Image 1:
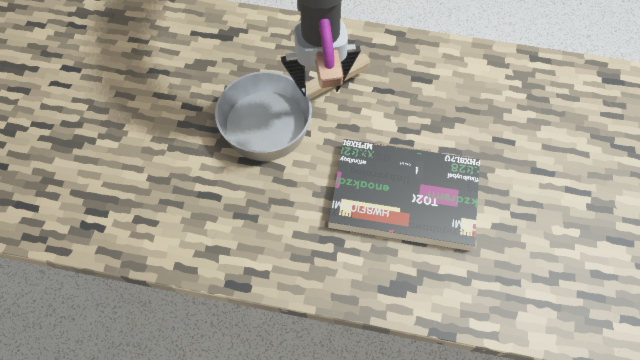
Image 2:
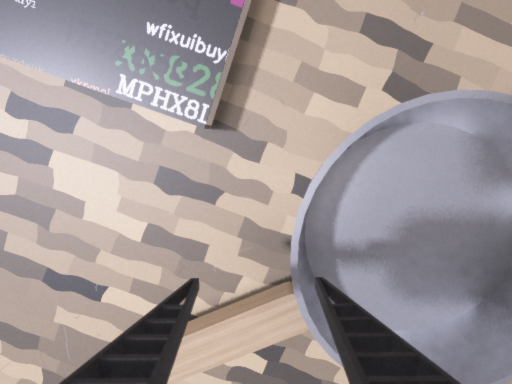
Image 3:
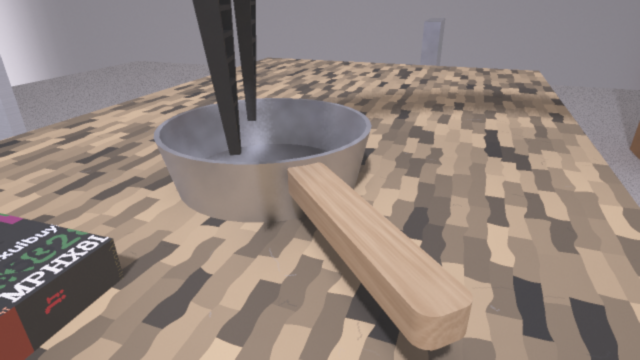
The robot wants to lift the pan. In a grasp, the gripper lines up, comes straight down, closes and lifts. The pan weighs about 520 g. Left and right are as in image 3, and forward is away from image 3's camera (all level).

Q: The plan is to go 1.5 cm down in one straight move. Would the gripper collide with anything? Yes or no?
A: No
